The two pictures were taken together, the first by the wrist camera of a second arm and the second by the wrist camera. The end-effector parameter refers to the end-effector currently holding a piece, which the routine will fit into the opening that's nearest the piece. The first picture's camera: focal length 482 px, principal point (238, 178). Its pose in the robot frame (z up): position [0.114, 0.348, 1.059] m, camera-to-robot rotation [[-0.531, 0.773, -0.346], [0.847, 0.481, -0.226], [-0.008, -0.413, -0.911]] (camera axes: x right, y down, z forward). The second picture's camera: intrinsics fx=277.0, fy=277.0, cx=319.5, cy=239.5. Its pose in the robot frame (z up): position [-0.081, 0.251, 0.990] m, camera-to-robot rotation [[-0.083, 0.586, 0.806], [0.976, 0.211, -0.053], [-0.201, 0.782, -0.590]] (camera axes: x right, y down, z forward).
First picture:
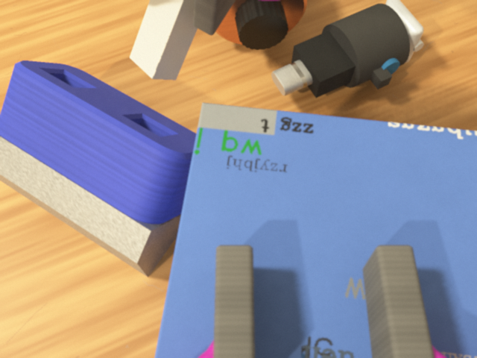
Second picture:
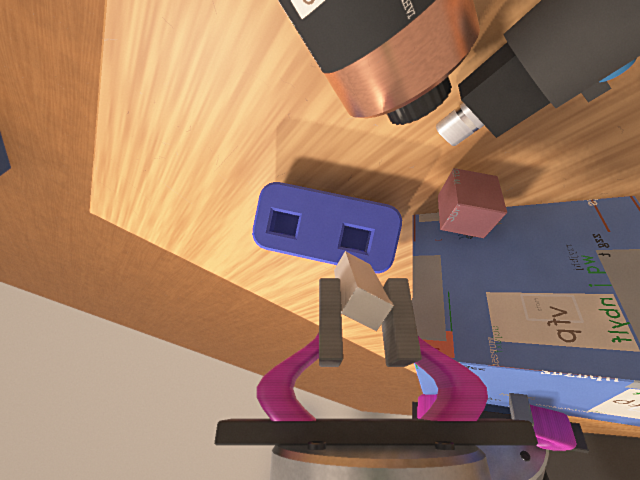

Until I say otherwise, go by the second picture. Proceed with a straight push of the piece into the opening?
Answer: No. Tilt the piece's rear end 3° left and 11° up in the image, pivoting on its tip. Twist it 17° counterclockwise, as seen from its rear end. Shift the piece 3.5 mm right and 13.7 mm up in the image. Then slide it straight in.
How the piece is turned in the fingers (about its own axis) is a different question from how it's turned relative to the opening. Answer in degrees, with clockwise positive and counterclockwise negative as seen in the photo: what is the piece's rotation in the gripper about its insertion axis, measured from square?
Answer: +29°
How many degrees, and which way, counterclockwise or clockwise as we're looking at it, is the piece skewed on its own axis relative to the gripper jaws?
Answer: 29 degrees clockwise
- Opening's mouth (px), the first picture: (150, 124)
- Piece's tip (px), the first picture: (152, 69)
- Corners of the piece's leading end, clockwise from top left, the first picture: (129, 57), (153, 59), (175, 80), (152, 79)
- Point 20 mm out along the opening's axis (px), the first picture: (168, 79)
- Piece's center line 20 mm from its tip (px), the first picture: (172, 18)
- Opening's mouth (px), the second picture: (355, 238)
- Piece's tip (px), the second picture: (352, 267)
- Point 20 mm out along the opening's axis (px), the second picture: (358, 239)
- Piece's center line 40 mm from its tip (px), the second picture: (364, 302)
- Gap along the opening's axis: 23.3 mm
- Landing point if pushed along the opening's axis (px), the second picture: (349, 262)
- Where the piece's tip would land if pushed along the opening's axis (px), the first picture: (131, 126)
